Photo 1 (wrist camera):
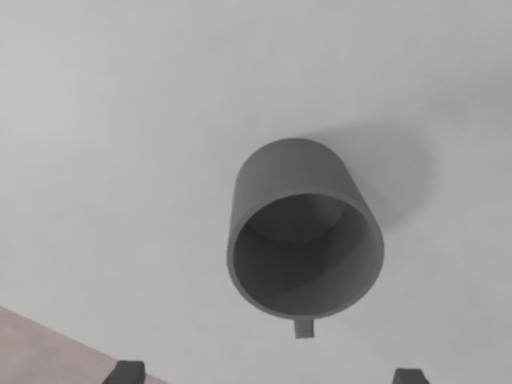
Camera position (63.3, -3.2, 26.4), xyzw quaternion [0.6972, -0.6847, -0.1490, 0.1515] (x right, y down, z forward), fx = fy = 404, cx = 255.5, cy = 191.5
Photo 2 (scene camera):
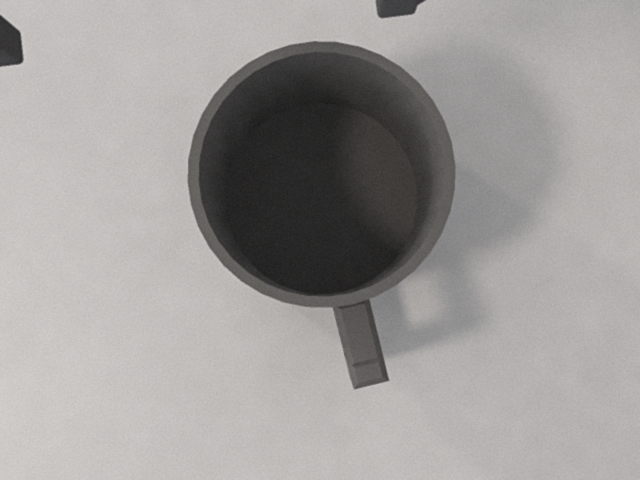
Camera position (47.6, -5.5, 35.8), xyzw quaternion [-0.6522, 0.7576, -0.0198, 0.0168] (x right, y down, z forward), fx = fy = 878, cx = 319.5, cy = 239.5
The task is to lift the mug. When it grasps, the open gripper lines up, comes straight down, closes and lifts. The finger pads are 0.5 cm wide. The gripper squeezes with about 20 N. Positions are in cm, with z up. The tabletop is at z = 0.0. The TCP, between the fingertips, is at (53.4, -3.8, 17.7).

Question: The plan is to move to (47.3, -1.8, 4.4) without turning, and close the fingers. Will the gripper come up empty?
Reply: Yes
